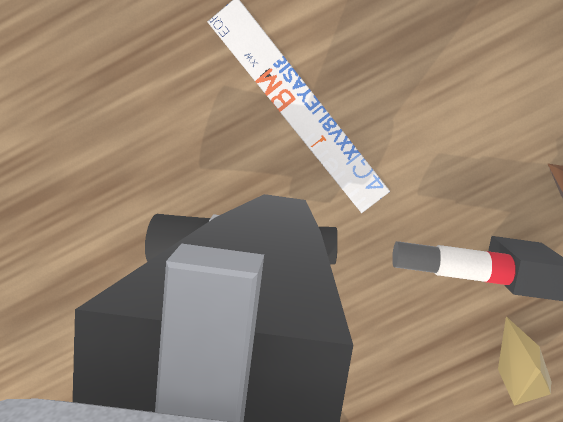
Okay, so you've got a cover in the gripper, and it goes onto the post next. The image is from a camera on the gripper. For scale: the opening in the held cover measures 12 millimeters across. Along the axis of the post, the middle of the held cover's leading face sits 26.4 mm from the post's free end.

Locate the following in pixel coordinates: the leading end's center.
(335, 245)

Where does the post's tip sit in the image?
(395, 254)

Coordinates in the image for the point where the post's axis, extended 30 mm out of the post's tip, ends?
(326, 244)

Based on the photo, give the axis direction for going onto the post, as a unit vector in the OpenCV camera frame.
[0.99, 0.14, 0.03]

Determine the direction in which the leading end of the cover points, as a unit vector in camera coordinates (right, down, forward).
[1.00, 0.05, 0.07]

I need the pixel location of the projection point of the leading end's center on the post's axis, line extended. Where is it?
(335, 245)

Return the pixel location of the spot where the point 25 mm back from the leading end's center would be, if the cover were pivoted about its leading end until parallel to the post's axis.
(276, 237)

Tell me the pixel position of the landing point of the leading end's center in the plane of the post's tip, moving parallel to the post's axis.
(397, 254)

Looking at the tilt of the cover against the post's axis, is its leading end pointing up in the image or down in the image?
up

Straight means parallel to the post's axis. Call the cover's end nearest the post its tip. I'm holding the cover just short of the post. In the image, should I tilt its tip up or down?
Down
